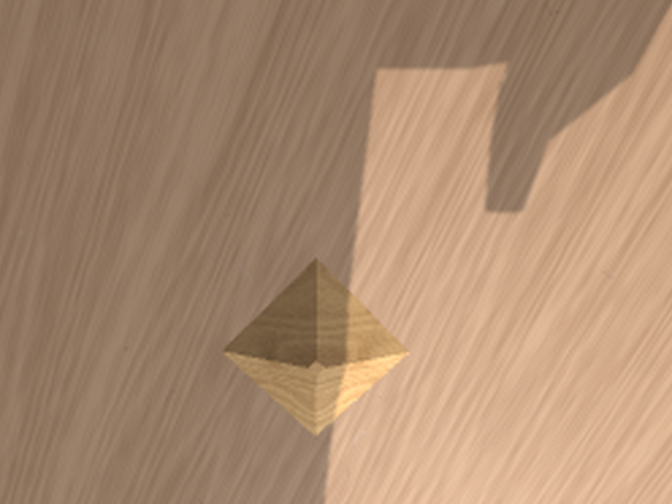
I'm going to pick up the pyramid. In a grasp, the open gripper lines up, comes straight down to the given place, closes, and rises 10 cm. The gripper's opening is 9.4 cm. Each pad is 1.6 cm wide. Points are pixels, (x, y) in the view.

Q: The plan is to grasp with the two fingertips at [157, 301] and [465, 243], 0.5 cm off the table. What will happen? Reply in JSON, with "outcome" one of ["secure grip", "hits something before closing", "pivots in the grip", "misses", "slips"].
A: {"outcome": "slips"}
